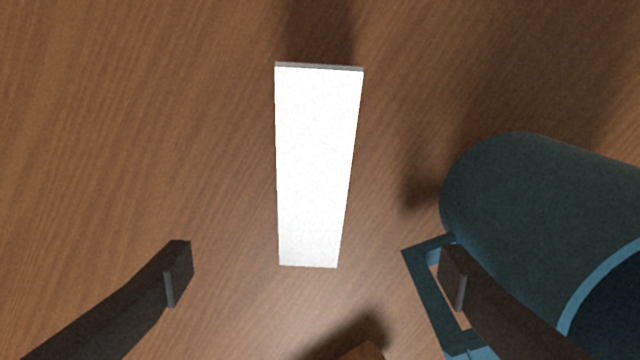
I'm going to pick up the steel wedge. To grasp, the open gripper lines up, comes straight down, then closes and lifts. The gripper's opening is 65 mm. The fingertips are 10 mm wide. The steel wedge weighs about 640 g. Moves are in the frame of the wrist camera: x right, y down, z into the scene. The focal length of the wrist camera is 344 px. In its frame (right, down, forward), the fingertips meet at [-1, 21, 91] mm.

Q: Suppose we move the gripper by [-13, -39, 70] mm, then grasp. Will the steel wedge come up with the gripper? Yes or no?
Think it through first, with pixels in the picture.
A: Open fingertips: [220, 140] and [360, 143]
Their height above the table: 19 mm
Way in: clear.
The fingers overlap it by 12 mm from their tips.
Width at the pads: 33 mm
Once gripped, the pads press on it head-on.
Weight: about 640 g
Center of mass: [314, 150], 5 mm horizontally from the middle of where it's gripped
The pads can hold that.
Answer: Yes

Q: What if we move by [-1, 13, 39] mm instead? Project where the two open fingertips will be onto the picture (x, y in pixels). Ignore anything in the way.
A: [227, 269] and [399, 271]

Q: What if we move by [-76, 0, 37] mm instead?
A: [26, 234] and [202, 237]

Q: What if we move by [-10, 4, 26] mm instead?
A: [191, 251] and [382, 254]
